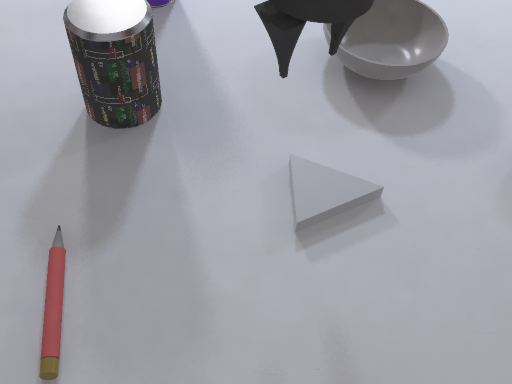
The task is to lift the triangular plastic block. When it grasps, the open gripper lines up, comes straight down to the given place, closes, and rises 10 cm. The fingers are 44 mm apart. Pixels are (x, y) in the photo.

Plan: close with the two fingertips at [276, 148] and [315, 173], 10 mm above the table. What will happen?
A finger hits the triangular plastic block on the way in.
